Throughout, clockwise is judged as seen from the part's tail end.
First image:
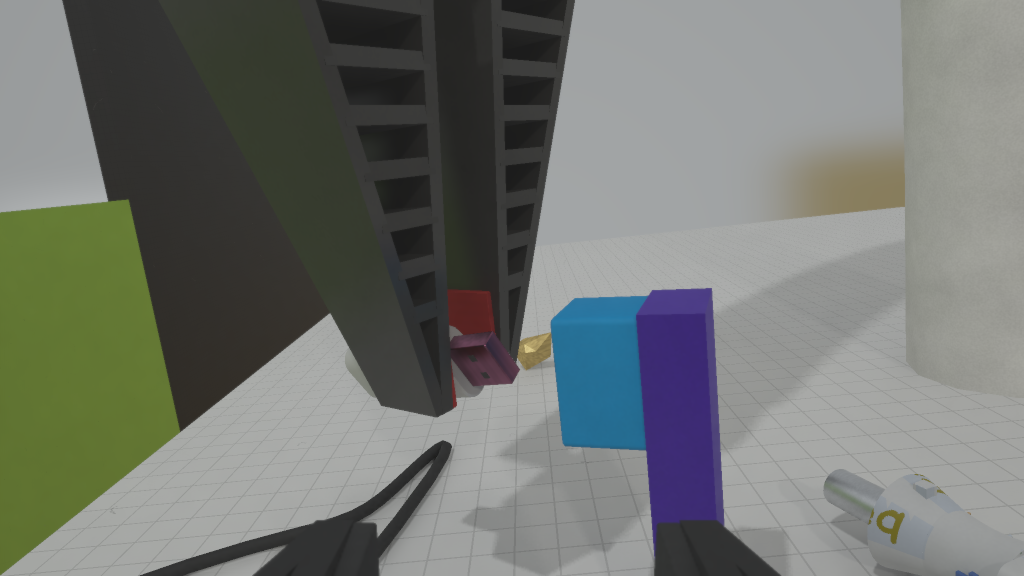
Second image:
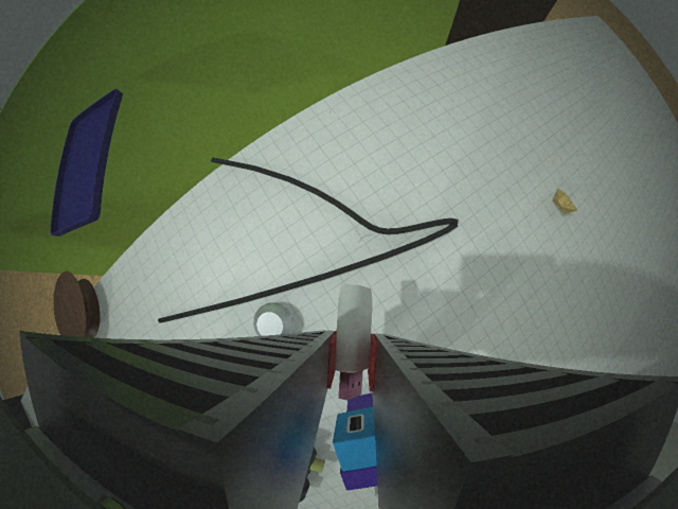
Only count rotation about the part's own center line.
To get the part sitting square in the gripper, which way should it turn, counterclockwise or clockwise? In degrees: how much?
Counterclockwise, 28°

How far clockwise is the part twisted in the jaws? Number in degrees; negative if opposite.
28
